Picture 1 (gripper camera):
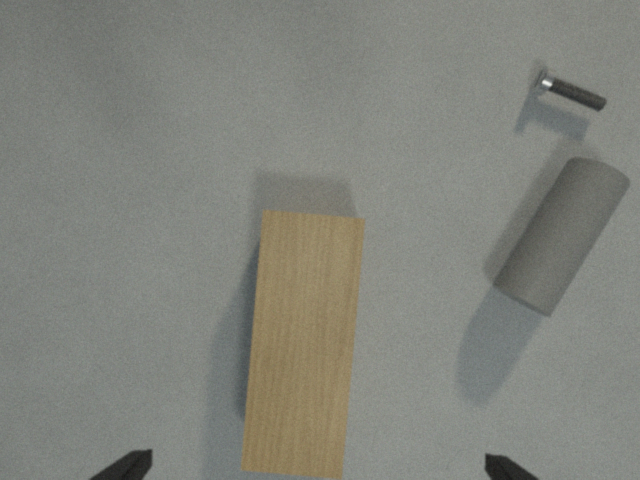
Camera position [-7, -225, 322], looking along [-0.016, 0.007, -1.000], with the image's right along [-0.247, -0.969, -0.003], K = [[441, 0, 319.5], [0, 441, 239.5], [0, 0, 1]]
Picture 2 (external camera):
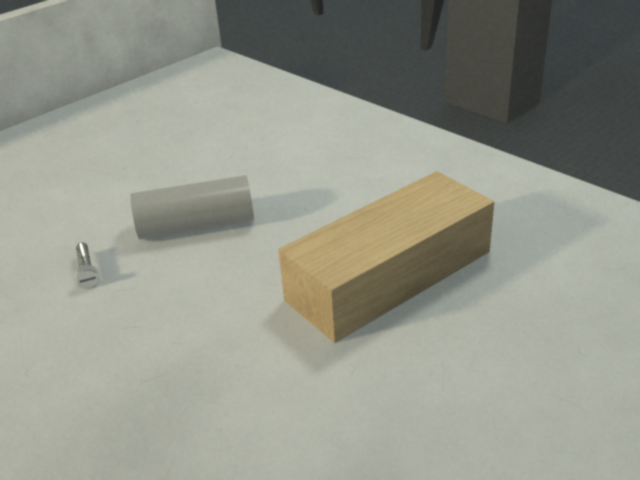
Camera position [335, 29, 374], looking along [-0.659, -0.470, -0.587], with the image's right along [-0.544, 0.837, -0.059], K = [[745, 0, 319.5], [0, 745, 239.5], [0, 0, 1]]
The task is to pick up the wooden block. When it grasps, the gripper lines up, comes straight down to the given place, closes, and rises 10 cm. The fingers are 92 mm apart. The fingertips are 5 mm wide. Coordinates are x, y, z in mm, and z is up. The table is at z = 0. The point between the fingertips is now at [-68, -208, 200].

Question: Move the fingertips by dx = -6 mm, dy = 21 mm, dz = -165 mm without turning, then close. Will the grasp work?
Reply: Yes

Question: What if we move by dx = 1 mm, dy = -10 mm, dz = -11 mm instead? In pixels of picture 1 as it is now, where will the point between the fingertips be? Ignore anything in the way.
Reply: [350, 427]

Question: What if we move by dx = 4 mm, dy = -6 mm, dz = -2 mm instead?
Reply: [336, 437]

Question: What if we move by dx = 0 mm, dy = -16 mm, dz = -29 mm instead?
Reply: [363, 404]
